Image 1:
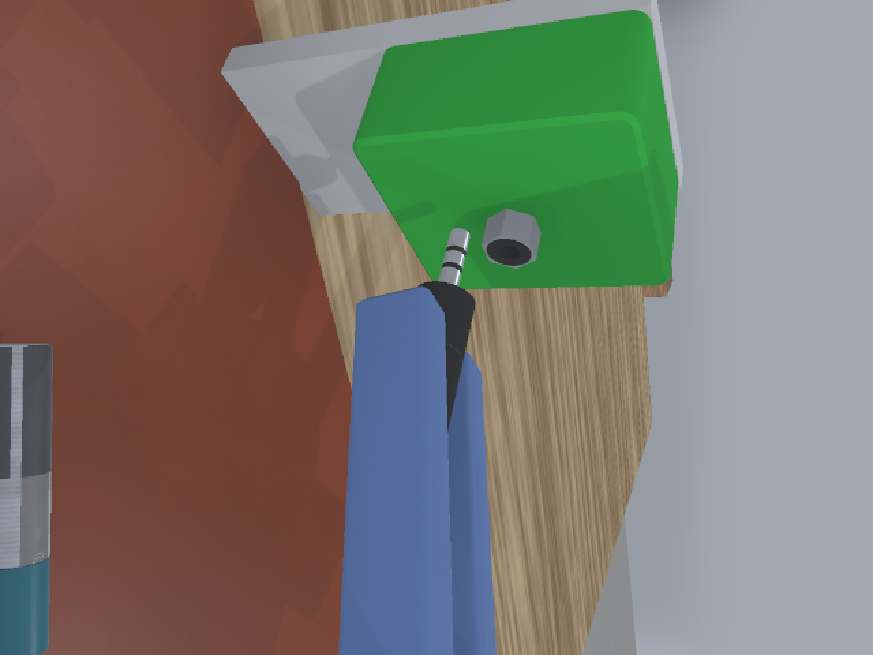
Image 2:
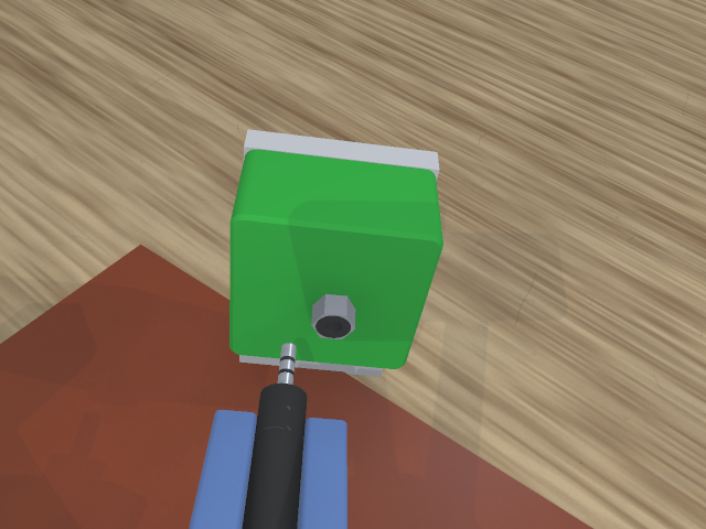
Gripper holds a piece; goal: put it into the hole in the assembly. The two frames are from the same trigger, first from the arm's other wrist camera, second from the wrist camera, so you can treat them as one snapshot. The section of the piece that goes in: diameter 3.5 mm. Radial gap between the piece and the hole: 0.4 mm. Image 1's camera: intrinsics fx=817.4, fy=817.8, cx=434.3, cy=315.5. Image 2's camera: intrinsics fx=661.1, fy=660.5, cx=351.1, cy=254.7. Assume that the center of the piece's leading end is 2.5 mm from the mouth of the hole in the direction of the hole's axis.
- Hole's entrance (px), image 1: [508, 252]
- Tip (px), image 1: [460, 231]
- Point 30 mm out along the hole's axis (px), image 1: [479, 399]
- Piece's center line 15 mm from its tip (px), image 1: [443, 304]
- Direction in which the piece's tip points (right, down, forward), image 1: [0.21, -0.85, 0.49]
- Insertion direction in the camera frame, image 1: [0.21, -0.85, 0.49]
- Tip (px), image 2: [289, 345]
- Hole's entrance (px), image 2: [333, 327]
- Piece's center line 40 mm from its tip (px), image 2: [271, 511]
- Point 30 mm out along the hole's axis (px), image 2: [327, 442]
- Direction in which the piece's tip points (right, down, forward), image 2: [0.02, -0.71, 0.71]
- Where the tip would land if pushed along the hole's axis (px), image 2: [290, 337]
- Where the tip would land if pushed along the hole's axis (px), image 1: [463, 220]

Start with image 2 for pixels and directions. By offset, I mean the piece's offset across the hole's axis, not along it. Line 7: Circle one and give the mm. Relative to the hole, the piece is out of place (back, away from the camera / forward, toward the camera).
Back, away from the camera, 5.2 mm

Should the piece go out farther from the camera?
No
